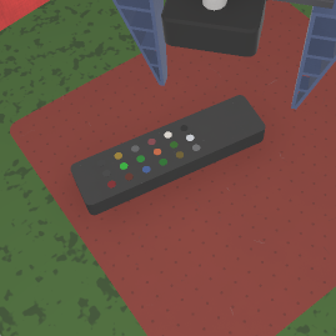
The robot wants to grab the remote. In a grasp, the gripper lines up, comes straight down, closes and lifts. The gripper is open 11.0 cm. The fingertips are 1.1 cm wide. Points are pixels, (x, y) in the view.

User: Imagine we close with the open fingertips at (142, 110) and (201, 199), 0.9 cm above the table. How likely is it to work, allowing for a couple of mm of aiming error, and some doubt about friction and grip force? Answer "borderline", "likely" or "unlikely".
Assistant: likely
